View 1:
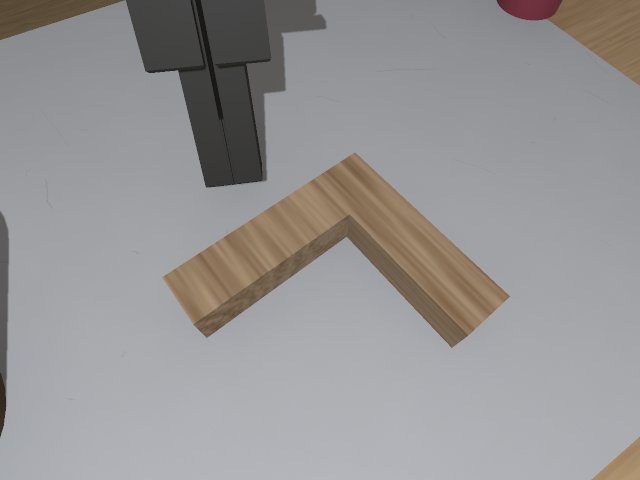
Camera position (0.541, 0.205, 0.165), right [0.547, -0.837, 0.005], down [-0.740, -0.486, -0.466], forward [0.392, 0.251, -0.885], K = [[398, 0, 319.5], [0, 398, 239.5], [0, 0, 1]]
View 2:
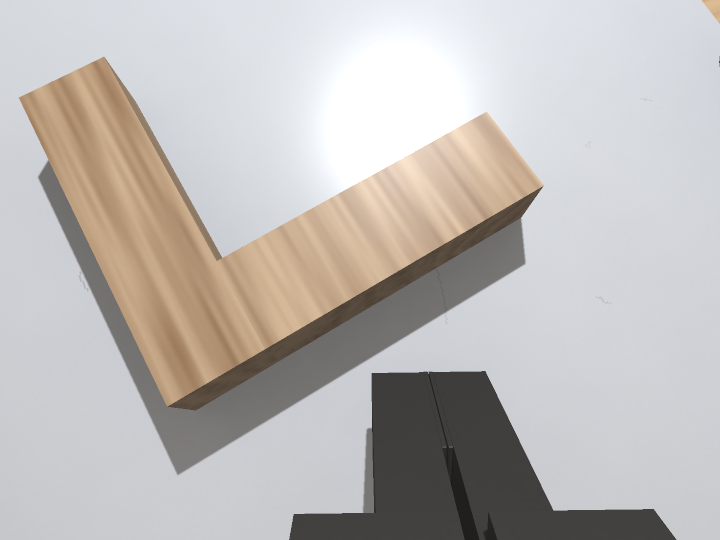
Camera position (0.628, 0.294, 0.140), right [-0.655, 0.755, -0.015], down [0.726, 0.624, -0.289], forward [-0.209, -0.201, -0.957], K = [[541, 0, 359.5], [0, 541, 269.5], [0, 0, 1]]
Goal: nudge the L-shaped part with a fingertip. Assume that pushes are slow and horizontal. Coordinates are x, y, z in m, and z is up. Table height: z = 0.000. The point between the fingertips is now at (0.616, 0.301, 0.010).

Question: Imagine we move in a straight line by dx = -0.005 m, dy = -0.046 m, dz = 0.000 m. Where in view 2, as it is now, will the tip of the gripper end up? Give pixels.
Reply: (297, 273)

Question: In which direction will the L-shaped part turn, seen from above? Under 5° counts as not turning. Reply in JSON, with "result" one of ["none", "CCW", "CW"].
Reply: {"result": "none"}
